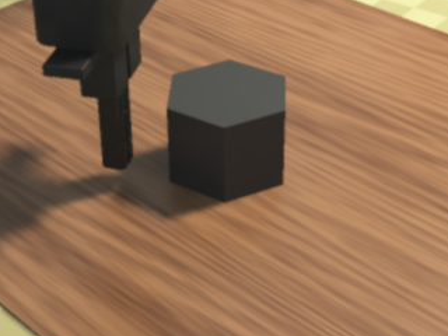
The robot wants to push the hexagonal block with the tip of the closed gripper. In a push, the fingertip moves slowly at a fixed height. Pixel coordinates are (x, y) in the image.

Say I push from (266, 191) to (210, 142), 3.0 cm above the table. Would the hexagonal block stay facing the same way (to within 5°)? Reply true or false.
false
